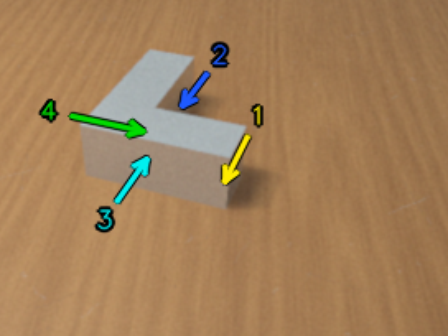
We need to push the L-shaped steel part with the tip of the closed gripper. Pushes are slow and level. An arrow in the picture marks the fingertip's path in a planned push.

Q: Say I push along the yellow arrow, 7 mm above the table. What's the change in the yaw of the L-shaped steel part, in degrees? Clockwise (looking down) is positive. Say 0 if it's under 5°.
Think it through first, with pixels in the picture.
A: The push goes from (247, 136) to (225, 181).
In the picture, it goes mostly down.
The center of mass is at (158, 127). Projected to the push's height, it's at (158, 141).
The push's line passes right of the center of mass.
Pushing down, right of the center of mass, turns it clockwise.
Answer: 34
